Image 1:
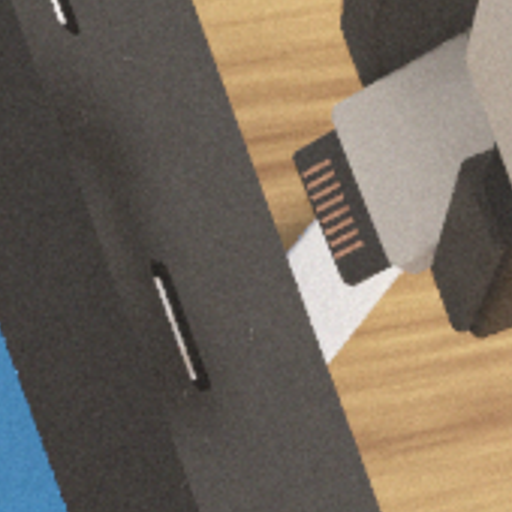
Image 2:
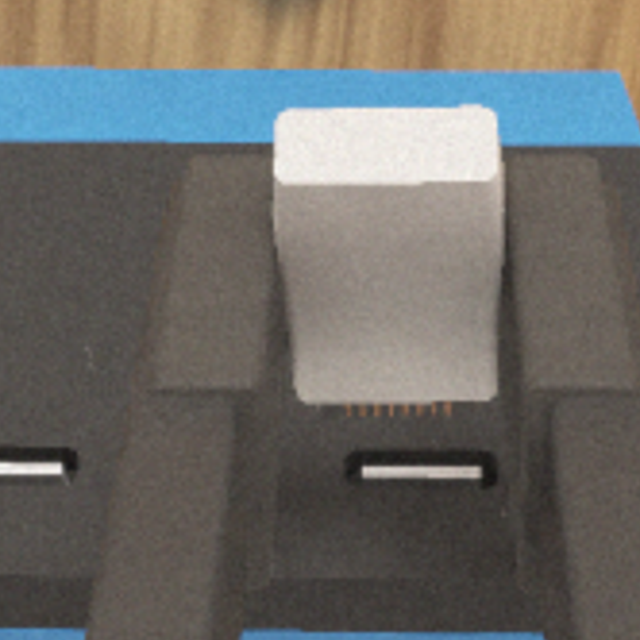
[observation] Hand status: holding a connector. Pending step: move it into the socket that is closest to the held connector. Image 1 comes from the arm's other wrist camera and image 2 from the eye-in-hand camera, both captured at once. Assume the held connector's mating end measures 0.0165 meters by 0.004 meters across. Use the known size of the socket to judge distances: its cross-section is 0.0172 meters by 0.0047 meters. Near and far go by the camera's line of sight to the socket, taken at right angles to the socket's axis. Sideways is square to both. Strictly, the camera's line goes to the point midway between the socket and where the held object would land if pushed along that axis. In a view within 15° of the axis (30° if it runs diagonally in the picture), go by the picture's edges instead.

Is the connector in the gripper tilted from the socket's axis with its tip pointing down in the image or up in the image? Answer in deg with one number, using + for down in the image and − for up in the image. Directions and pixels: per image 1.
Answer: +1
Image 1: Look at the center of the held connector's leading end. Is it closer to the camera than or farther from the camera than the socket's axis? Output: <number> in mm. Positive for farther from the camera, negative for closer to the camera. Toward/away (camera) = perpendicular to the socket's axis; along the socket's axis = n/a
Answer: -1.7
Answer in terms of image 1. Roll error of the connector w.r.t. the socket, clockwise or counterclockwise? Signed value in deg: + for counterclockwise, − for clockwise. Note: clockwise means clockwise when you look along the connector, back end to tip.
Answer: 0
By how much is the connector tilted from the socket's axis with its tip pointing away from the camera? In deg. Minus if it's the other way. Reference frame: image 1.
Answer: -2
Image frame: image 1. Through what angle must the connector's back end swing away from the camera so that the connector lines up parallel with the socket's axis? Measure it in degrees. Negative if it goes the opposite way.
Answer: -2
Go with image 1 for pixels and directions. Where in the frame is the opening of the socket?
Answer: (180,325)
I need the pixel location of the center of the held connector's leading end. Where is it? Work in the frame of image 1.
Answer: (322,220)
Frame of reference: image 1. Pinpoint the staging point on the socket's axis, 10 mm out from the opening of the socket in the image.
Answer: (248,290)
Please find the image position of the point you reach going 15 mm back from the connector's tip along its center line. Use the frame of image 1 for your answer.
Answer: (437,157)
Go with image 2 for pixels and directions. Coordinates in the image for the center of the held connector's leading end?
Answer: (398,399)
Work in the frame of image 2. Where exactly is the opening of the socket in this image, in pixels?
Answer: (421,468)
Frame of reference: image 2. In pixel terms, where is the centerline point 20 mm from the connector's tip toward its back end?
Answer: (393,296)
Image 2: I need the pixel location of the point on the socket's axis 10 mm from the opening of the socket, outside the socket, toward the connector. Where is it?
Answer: (422,430)
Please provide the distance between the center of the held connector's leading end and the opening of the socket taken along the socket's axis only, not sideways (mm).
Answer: 22.6
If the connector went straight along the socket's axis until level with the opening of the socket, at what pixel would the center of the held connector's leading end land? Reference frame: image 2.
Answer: (398,490)
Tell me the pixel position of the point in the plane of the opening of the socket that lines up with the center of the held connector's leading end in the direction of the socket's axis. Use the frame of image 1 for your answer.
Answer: (163,304)
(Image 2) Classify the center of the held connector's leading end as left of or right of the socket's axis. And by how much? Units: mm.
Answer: 2.6 mm left
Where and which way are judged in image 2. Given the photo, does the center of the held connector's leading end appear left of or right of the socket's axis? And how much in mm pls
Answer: 2.6 mm left
